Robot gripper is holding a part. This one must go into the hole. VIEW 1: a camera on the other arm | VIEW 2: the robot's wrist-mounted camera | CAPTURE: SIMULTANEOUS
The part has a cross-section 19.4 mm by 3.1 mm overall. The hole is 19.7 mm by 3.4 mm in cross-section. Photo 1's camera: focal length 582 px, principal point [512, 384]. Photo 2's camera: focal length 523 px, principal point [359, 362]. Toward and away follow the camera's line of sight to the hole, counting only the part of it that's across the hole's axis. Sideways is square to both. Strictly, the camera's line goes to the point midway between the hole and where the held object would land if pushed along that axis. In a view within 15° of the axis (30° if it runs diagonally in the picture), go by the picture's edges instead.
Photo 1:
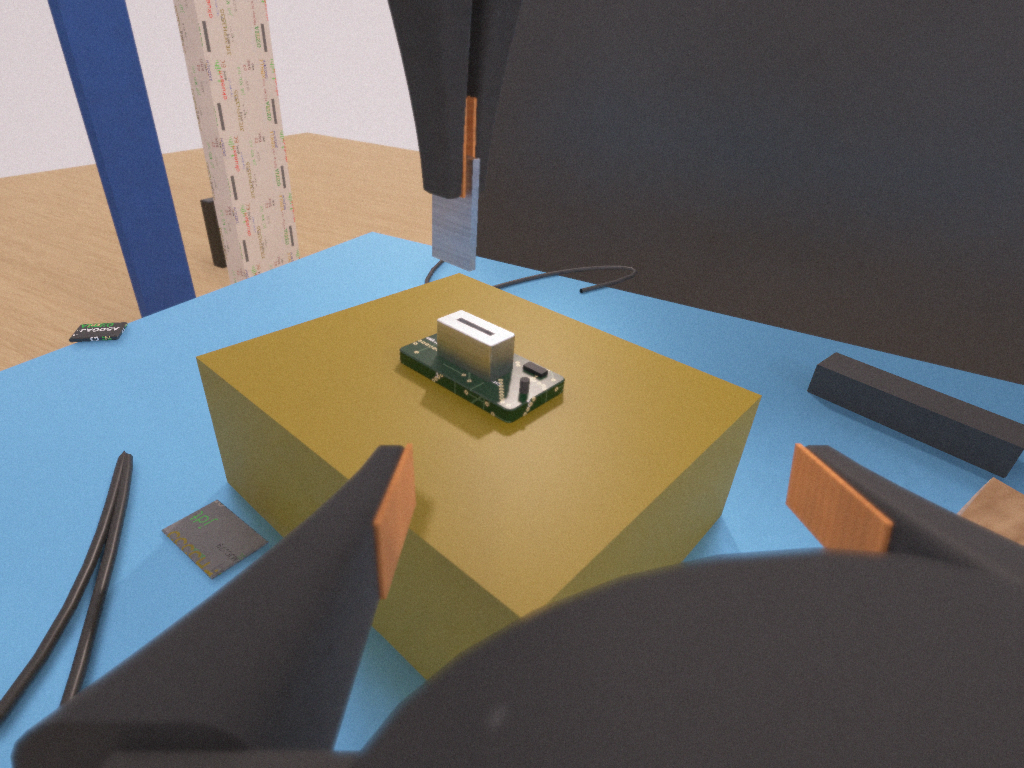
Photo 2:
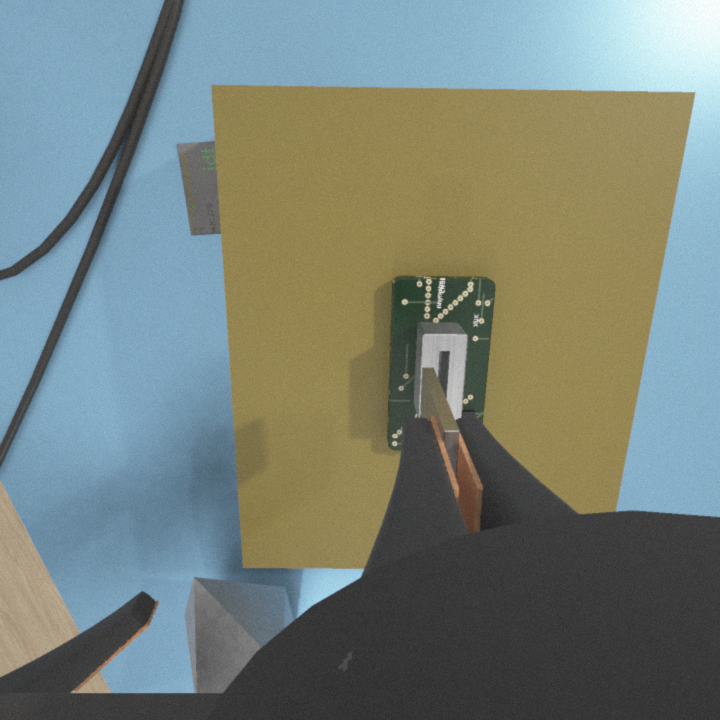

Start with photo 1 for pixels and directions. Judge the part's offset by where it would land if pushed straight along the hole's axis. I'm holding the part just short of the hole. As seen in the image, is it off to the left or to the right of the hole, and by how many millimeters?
To the left, 9 mm
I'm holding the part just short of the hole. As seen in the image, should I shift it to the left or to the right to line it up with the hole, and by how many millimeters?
To the right, 9 mm
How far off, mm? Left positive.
9 mm
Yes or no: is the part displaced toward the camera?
Yes
